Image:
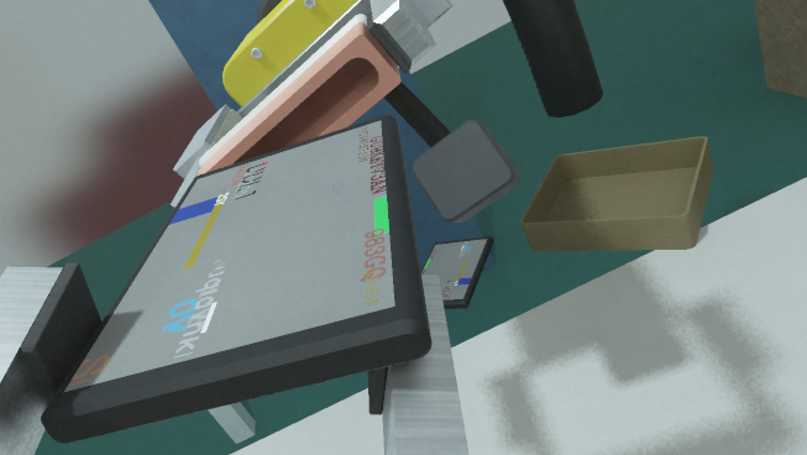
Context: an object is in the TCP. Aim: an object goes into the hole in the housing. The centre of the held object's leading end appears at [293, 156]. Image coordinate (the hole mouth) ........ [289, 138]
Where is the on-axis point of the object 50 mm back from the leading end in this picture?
[268, 239]

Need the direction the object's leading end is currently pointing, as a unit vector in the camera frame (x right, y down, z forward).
[0.02, -0.48, 0.88]

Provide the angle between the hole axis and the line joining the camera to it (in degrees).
23°

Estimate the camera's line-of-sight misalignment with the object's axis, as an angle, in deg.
23°

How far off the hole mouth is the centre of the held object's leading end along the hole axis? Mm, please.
9.4 mm

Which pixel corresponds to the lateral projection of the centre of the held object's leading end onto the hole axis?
[286, 150]

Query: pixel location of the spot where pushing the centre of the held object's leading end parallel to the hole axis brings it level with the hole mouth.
[296, 144]

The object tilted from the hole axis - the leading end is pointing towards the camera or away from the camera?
away

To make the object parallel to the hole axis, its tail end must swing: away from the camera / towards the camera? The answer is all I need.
away

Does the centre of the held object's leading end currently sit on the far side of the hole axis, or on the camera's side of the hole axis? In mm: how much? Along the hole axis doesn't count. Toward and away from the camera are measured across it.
far side, 1.4 mm

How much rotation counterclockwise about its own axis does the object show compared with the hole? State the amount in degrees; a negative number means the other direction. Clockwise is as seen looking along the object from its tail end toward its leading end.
-22

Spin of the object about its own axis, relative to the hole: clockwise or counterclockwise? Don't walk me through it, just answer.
clockwise

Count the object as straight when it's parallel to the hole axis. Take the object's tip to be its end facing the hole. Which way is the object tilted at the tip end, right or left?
Right

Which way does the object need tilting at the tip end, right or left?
Left

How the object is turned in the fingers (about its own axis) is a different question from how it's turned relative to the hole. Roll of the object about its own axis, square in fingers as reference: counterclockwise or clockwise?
counterclockwise
